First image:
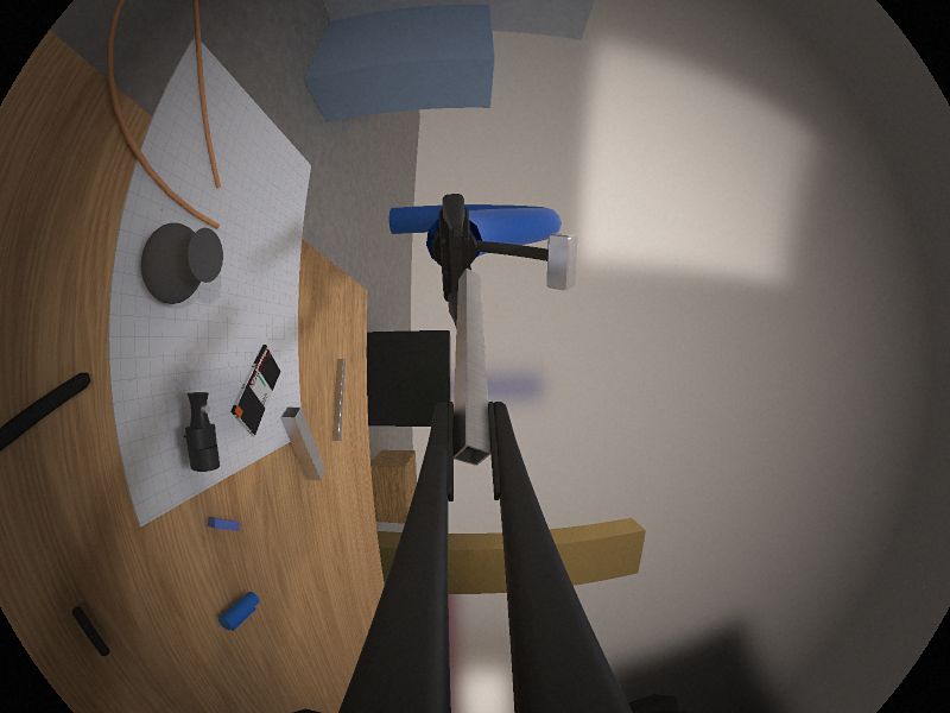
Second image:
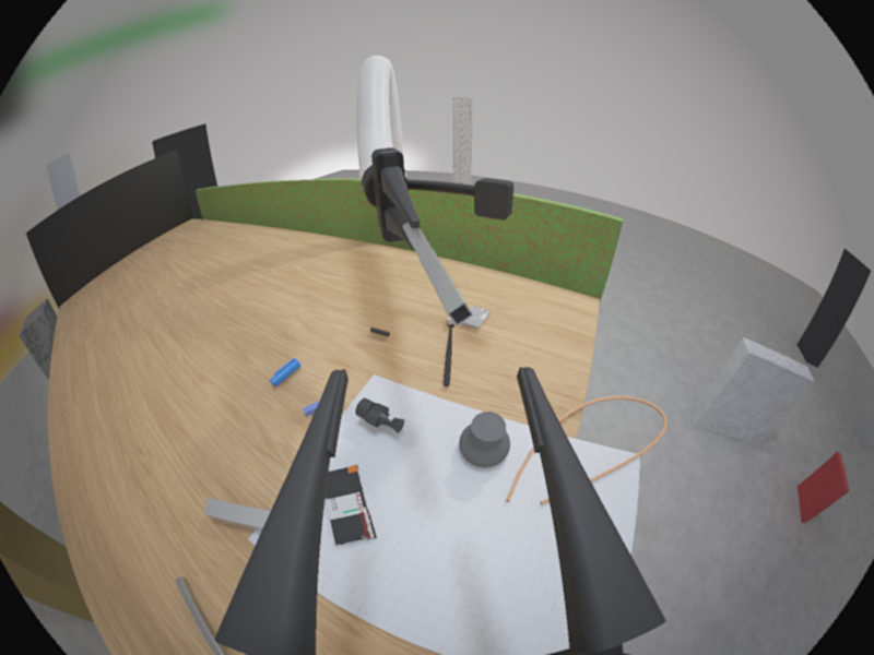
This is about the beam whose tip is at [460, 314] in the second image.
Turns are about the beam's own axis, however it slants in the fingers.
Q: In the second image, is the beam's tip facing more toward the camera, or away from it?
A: Toward
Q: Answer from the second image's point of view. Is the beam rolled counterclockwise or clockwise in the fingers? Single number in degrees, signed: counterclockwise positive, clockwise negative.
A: 30
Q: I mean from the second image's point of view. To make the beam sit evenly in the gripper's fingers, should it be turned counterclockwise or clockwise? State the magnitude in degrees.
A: Clockwise, 30°
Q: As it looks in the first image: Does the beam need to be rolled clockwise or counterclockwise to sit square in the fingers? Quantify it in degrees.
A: Counterclockwise, 30°
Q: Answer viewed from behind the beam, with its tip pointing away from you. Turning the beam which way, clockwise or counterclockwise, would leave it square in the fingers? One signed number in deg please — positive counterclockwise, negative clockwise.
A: 30
